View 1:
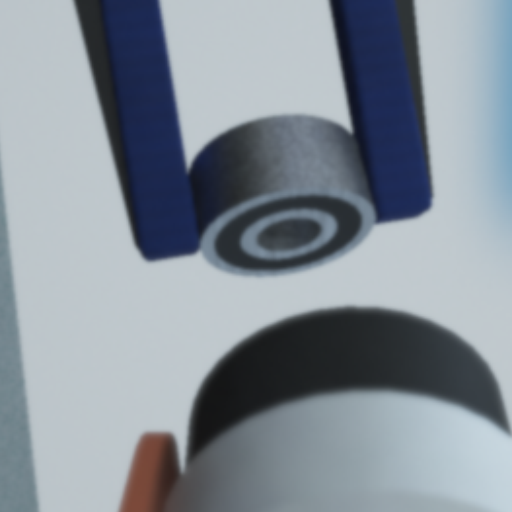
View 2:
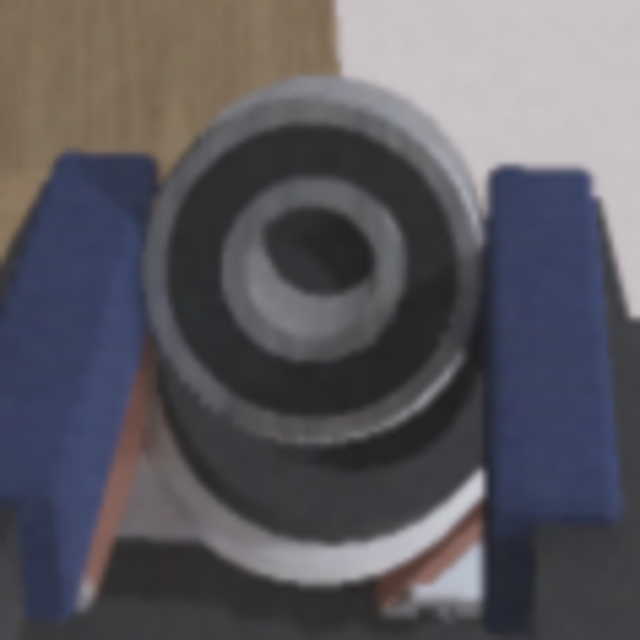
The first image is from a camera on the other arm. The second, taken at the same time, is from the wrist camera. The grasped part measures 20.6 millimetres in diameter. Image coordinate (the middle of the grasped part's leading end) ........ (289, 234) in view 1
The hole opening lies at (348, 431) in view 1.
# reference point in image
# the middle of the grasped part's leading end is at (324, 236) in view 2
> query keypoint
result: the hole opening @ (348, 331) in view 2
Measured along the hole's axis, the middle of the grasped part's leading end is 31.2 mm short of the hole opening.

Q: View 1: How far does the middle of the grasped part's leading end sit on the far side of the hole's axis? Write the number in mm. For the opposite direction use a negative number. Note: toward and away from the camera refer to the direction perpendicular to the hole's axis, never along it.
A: -1.4
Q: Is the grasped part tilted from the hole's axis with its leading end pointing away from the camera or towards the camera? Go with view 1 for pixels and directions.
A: away
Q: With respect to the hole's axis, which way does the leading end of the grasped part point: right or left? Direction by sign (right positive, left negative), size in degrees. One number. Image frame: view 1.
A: 9
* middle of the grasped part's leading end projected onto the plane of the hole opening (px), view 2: (283, 346)
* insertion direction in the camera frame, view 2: [-0.15, 0.42, 0.90]
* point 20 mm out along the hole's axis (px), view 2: (381, 264)
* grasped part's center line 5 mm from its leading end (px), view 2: (318, 253)
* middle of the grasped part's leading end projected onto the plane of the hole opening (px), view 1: (292, 424)
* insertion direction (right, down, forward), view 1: [0.09, 0.55, -0.83]
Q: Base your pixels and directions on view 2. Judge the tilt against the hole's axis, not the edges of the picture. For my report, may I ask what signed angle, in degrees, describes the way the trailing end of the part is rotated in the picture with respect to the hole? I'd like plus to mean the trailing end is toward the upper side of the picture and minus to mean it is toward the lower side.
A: -27°
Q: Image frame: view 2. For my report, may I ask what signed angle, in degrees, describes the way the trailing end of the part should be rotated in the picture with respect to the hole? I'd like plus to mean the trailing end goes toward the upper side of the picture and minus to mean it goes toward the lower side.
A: +27°
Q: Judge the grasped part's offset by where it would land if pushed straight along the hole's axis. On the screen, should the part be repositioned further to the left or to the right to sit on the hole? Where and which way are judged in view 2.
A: It should be repositioned further to the right.
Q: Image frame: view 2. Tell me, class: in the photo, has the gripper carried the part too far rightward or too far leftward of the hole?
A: It has carried it too far leftward.
